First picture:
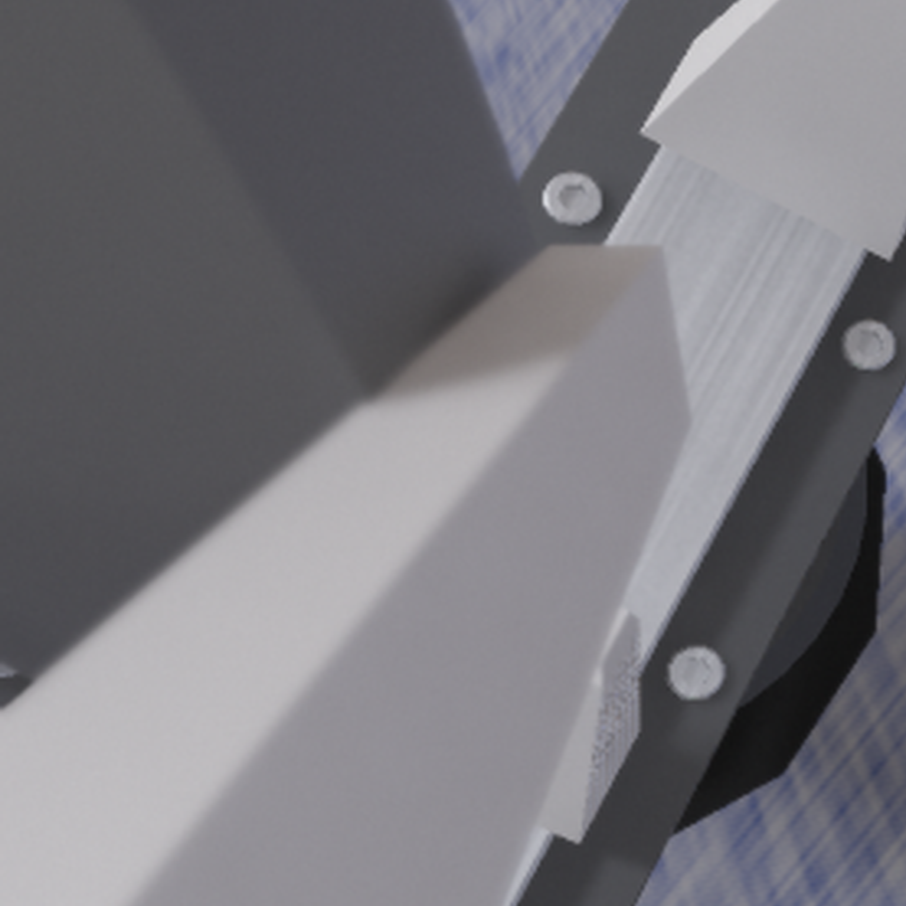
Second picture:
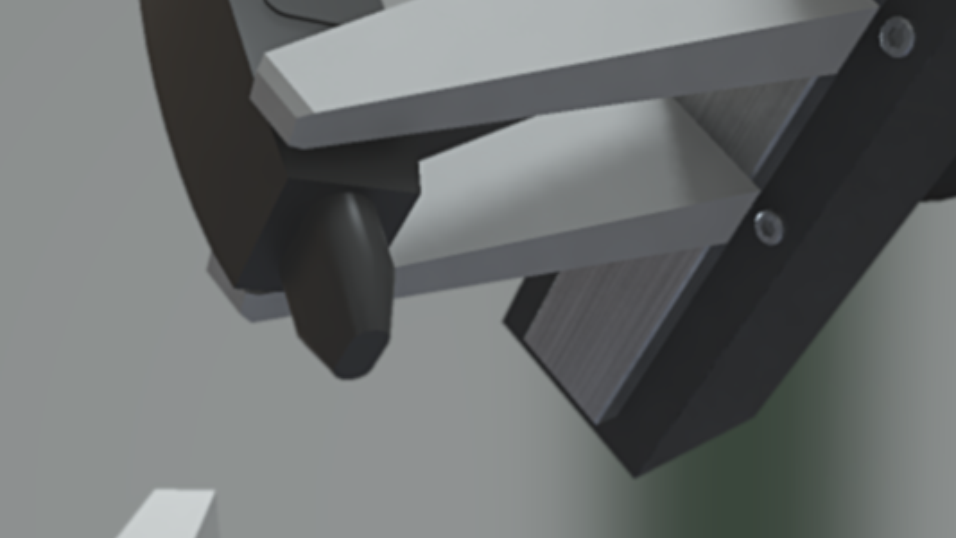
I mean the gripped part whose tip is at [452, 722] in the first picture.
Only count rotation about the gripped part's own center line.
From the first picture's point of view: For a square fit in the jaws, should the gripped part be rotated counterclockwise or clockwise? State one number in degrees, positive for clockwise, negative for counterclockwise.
6

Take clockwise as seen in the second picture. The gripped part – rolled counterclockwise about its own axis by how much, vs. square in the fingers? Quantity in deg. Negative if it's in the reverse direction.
-6
